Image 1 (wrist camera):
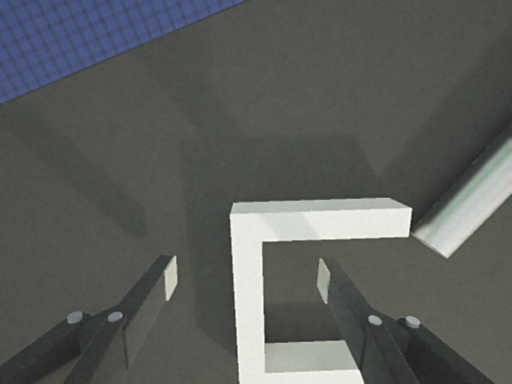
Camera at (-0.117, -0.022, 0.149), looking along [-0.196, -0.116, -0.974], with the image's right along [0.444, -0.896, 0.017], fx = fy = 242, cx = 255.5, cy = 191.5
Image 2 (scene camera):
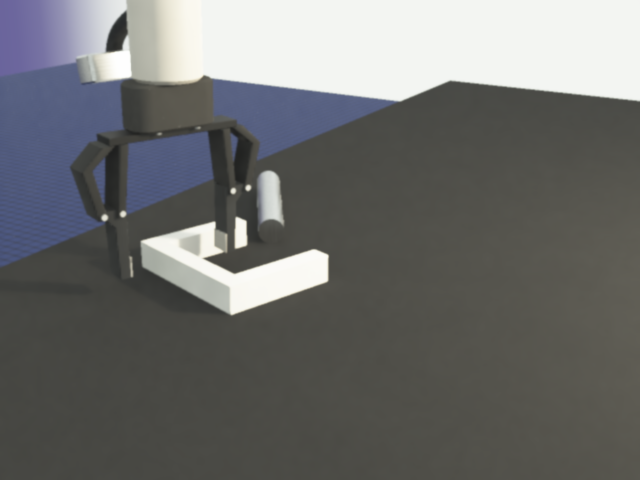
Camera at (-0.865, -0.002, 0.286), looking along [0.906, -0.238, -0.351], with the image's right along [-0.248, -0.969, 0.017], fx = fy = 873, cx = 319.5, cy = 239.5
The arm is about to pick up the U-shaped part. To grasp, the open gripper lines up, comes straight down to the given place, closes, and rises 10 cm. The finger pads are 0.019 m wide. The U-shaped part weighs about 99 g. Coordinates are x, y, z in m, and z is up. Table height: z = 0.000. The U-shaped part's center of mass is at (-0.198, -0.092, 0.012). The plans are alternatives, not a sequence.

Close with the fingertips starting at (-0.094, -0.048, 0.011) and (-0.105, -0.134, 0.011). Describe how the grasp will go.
A finger hits the steel rod on the way in.

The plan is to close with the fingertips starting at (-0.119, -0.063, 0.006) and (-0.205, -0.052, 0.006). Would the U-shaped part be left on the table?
Yes

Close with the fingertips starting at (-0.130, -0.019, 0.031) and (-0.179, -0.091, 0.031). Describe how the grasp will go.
The fingers miss it, and close on air.

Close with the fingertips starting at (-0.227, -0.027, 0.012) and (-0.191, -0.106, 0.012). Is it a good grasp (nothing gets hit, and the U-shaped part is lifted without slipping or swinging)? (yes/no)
yes

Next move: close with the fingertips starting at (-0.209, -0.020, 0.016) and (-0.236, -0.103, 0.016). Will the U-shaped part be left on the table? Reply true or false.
true
